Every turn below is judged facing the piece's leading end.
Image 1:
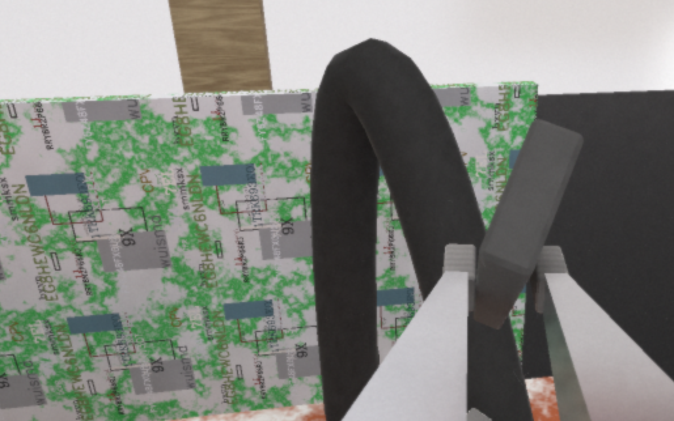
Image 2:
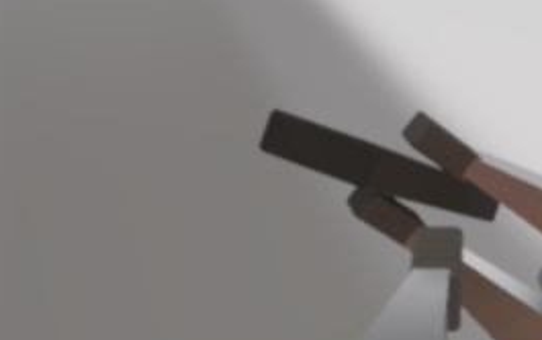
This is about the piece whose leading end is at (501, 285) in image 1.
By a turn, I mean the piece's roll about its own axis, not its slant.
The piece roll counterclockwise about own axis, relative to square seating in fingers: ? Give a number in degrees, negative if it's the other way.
21
